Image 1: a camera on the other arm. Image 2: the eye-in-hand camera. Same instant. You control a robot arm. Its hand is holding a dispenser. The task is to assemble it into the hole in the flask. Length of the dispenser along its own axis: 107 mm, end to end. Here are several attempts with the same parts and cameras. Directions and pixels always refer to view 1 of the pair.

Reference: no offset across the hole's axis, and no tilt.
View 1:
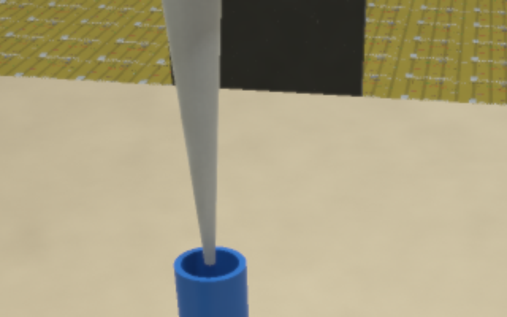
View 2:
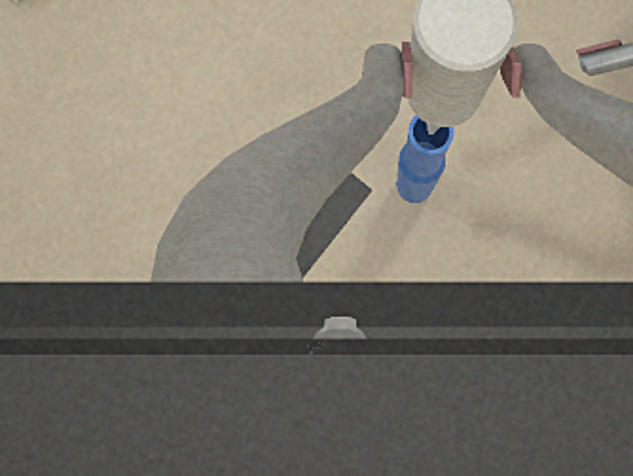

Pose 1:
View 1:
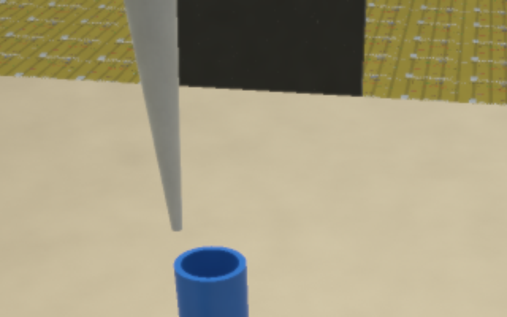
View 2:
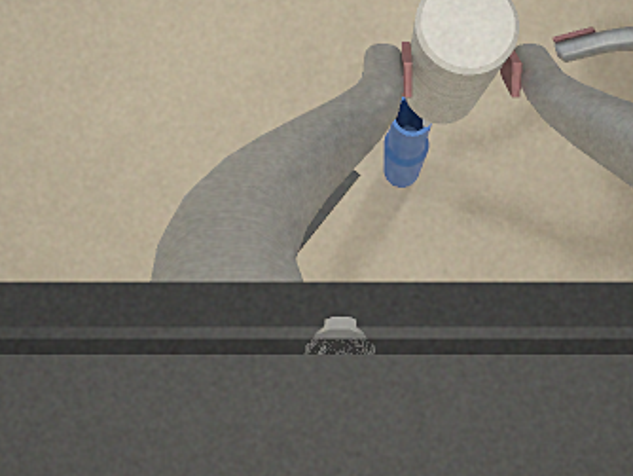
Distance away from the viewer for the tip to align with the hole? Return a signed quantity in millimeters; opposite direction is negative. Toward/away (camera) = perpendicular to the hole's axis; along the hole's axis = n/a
2
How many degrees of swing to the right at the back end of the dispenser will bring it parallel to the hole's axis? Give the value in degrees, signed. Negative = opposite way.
1

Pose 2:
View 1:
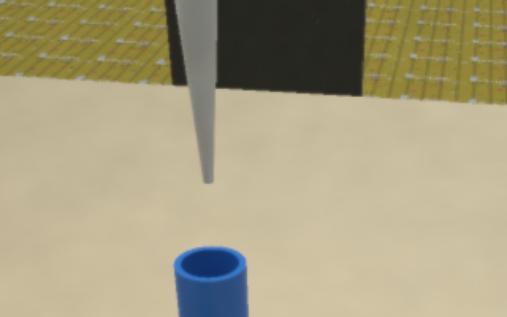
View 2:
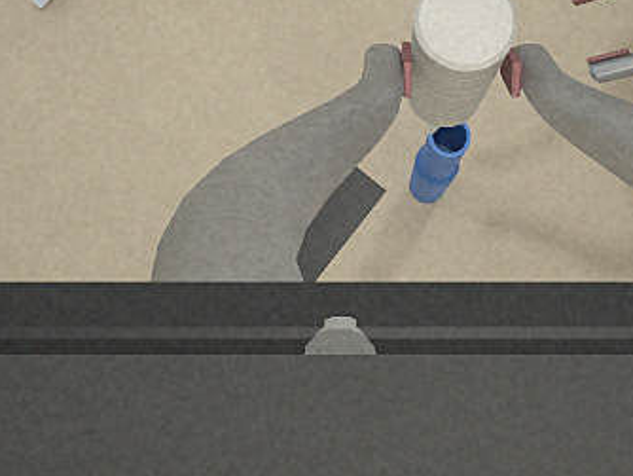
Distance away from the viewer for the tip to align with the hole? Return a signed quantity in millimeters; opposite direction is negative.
-7
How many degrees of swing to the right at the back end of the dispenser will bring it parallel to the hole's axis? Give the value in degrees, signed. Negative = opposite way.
0

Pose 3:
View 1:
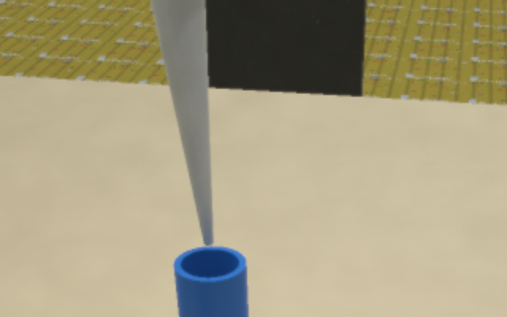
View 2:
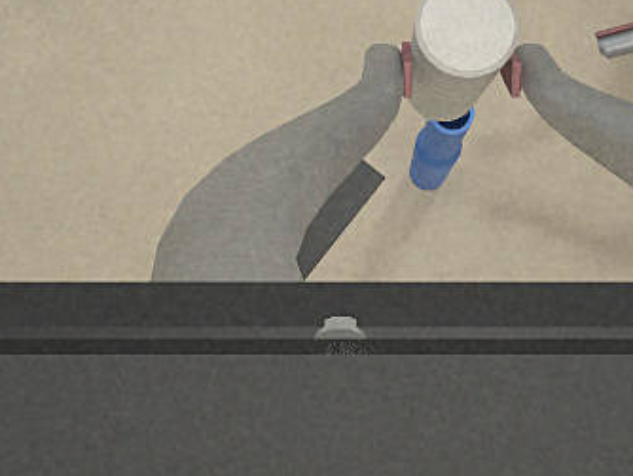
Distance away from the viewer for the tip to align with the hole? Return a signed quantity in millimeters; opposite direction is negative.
-8
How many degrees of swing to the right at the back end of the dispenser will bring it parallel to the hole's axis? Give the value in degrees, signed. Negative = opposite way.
3

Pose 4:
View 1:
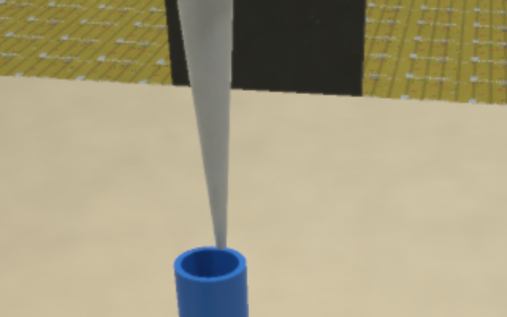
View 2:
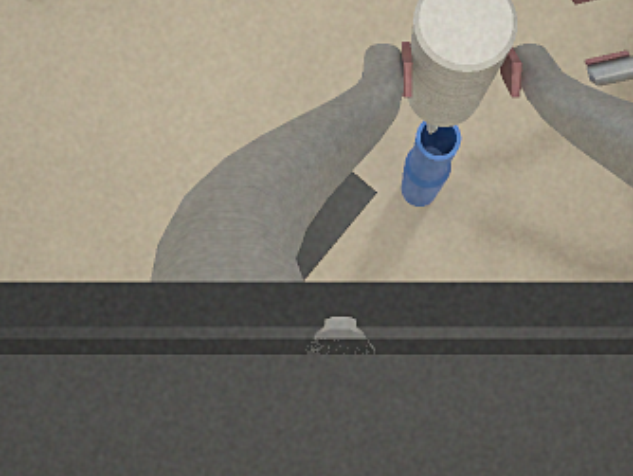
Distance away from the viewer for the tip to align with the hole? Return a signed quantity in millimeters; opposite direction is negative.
-2
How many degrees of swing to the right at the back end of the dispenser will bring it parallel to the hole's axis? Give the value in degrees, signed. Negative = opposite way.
0

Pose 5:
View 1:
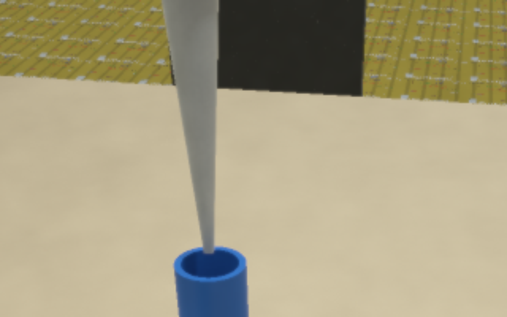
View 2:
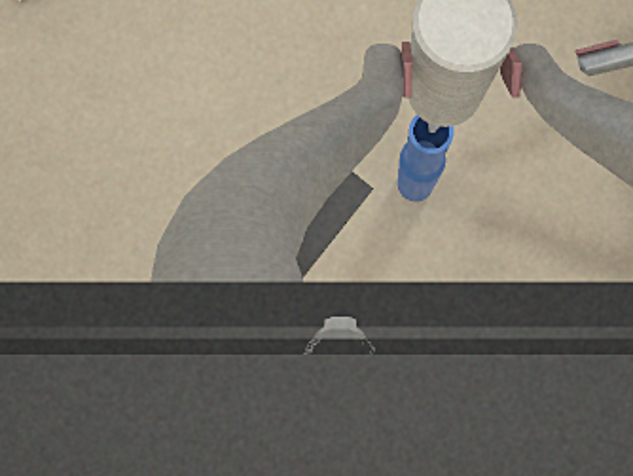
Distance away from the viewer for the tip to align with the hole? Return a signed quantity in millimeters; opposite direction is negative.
0
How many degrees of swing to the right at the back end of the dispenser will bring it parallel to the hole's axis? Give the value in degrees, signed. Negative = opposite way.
0
